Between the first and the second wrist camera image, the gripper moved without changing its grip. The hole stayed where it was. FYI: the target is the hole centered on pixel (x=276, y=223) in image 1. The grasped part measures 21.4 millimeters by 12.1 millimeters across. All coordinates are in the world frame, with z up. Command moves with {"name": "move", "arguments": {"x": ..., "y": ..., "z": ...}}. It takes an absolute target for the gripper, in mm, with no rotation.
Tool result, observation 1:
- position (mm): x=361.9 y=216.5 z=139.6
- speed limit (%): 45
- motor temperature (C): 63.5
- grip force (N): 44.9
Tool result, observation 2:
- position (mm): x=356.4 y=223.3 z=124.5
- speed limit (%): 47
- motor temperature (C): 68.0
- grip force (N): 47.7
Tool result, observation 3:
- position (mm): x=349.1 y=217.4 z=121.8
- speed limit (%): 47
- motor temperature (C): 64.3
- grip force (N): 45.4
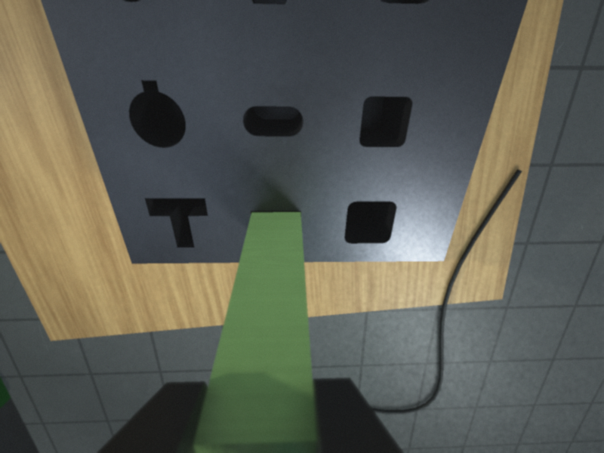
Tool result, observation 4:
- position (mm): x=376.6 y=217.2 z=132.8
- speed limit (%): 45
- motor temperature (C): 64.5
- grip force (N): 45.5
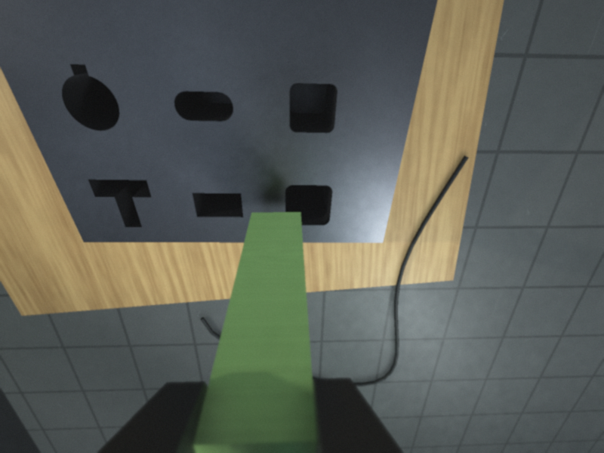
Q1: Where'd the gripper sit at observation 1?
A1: x=361.9 y=216.5 z=139.6
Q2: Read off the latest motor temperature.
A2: 64.5 C
